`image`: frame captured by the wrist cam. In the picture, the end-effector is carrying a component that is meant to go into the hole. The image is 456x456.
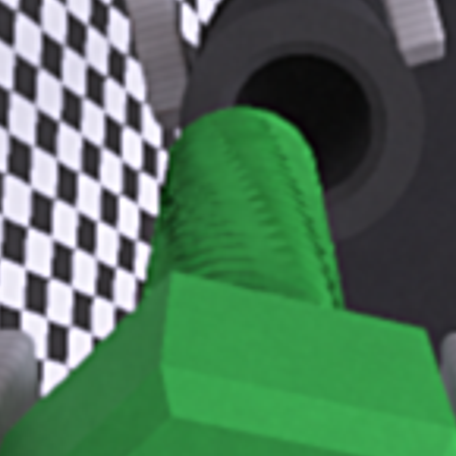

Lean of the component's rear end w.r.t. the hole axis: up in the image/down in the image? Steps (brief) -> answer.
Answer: Tip at (239, 180)
50 mm back along its center line: (242, 350)
If it were straight, that would be at (219, 310)
The difference has a component of 40.5 px down in the image
At about 10.34 px/mm, that's 40.5 / 10.34 = 3.9 mm
Its rear end leans asin(3.9 / 50) = 4° that way, so its tip points up in the image
Answer: down
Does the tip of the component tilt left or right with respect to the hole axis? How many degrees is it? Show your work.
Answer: Tip at (239, 180)
50 mm back along its center line: (242, 350)
If it were straight, that would be at (219, 310)
The difference has a component of 21.7 px right
At about 11.05 px/mm, that's 21.7 / 11.05 = 2.0 mm
Its rear end leans asin(2.0 / 50) = 2° that way, so its tip points left
Answer: 2° left
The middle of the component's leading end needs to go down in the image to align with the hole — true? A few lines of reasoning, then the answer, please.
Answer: Tip at (239, 180), hole at (301, 128)
Gap along the axis ≈ 24.3 mm
Pushed straight in, it lands at (245, 142)
Its miss has a component of 13.4 px down in the image
Scale that way ≈ 6.76 px/mm
Offset = 13.4 / 6.76 = 2.0 mm
Answer: no
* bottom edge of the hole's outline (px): (302, 198)
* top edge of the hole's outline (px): (301, 54)
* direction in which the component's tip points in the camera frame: [-0.07, -0.43, 0.90]
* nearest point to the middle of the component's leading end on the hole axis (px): (304, 165)
